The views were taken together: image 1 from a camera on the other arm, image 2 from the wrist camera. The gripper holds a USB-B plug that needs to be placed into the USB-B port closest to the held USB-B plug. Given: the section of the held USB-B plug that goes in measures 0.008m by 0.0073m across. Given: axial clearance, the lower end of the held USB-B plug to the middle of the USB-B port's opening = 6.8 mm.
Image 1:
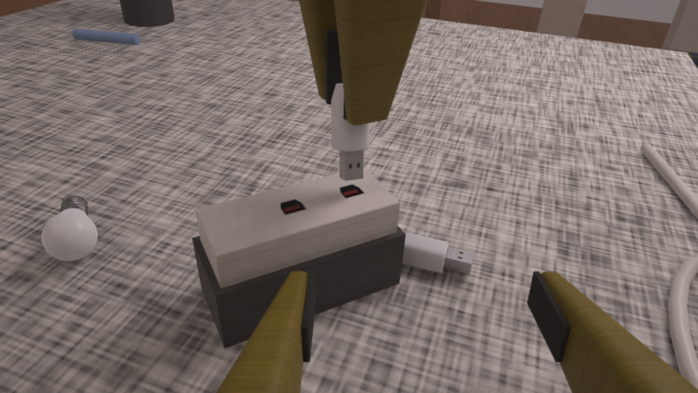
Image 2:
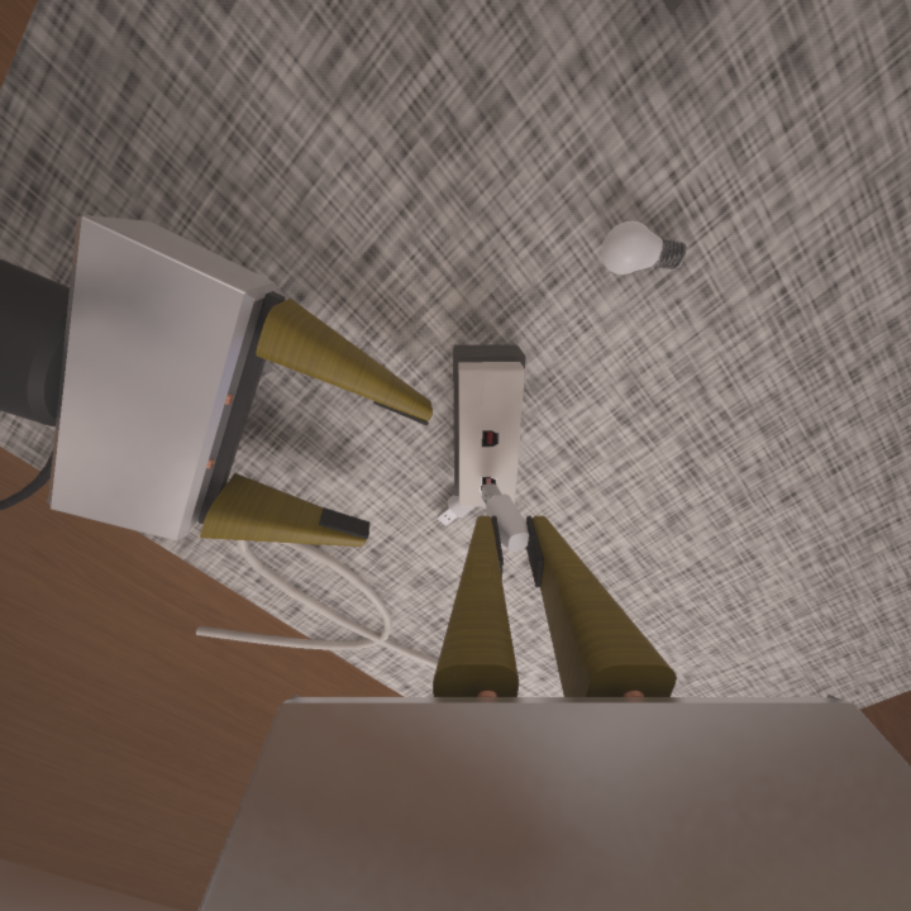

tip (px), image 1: [349, 177]
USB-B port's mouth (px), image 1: [350, 190]
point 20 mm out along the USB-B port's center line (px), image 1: [352, 147]
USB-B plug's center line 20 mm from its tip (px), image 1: [350, 127]
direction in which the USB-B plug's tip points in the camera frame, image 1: [-0.01, 0.96, 0.29]
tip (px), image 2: [488, 489]
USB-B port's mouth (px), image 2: [488, 484]
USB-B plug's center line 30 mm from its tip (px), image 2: [512, 531]
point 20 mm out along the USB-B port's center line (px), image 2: [492, 506]
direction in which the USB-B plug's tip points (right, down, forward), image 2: [-0.28, -0.54, 0.80]
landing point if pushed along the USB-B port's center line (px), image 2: [487, 482]
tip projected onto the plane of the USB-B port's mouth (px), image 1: [349, 192]
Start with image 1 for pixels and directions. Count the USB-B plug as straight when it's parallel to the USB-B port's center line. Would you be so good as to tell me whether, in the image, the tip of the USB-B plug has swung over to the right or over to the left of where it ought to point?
It has swung 2° over to the right.
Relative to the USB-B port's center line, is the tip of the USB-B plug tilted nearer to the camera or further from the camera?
nearer
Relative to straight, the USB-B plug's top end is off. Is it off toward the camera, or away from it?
away
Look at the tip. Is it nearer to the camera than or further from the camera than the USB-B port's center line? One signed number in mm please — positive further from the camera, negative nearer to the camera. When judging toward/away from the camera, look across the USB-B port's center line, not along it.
-0.9
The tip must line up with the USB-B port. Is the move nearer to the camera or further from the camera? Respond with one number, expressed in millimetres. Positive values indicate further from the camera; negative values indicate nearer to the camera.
0.9
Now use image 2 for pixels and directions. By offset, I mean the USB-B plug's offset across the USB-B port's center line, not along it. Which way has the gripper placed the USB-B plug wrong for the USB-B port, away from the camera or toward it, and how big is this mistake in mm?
Toward the camera, 1.0 mm.
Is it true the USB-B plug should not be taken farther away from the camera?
No
